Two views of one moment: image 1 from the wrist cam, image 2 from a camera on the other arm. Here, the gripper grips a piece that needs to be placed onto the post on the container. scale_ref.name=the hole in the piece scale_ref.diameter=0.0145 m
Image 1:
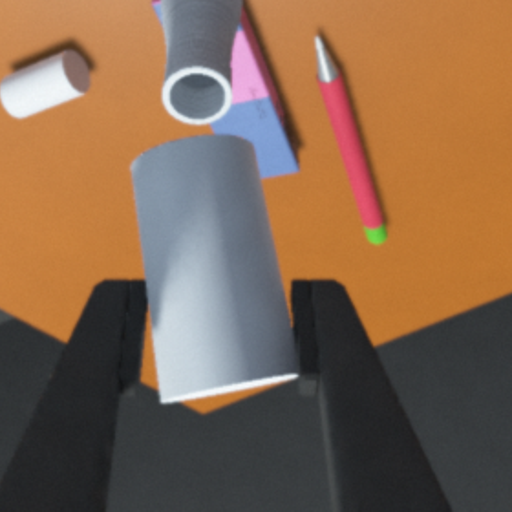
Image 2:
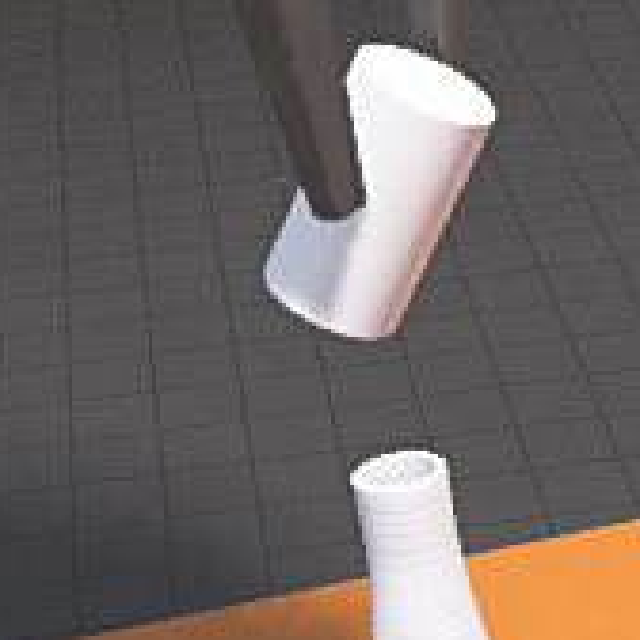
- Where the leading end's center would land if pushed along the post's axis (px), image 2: (361, 467)
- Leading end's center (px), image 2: (330, 299)
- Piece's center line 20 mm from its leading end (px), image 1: (216, 295)
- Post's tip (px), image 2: (398, 470)
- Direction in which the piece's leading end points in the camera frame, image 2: [-0.42, 0.77, 0.49]
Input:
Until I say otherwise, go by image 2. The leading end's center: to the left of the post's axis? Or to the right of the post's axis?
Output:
Left
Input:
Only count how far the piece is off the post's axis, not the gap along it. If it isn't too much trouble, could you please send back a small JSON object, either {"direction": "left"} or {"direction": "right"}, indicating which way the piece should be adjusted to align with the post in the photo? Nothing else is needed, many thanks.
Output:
{"direction": "right"}
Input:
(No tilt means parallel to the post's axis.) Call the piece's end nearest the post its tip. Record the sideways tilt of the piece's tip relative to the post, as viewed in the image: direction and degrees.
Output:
Left, 31.3°
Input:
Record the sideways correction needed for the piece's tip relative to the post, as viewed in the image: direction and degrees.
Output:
Right, 31.3°
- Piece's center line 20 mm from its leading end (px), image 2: (389, 167)
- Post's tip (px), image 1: (197, 96)
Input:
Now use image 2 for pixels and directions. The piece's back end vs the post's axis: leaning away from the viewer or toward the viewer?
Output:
Toward
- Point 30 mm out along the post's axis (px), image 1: (192, 215)
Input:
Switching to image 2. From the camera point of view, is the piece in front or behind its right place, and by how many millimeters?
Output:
Behind, 3.4 mm
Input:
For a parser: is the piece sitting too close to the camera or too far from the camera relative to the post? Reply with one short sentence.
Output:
It is too far from the camera.
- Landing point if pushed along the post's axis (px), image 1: (197, 69)
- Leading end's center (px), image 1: (192, 157)
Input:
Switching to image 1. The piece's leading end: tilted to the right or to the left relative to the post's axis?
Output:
Left
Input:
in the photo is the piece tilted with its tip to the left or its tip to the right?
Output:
left
